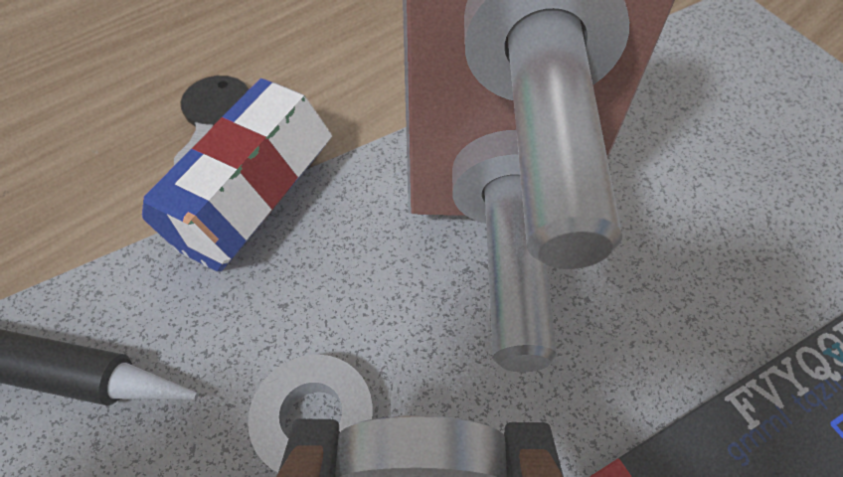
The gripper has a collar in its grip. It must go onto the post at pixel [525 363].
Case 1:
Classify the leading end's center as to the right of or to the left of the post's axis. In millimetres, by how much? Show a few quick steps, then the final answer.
Leading end at [421, 437], post at [525, 363]
Gap along the axis ≈ 19.3 mm
Pushed straight on, it lands at [423, 345]
Its miss has a component of 100.8 px to the left
Scale that way ≈ 4.53 px/mm
Offset = 100.8 / 4.53 = 22.3 mm
=> left, 22.3 mm
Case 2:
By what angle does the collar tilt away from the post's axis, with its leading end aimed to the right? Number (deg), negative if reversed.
0
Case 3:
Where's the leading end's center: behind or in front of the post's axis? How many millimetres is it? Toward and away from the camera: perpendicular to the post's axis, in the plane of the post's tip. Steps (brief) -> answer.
Leading end at [421, 437], post at [525, 363]
Gap along the axis ≈ 19.3 mm
Pushed straight on, it lands at [423, 345]
Its miss has a component of 20.3 px toward the viewer
Scale that way ≈ 1.65 px/mm
Offset = 20.3 / 1.65 = 12.3 mm
=> in front, 12.3 mm
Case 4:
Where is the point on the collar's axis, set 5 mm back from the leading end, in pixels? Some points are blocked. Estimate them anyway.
[421, 464]
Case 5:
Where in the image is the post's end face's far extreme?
[523, 372]
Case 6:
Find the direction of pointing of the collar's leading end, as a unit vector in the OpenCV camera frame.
[0.01, -0.85, 0.53]
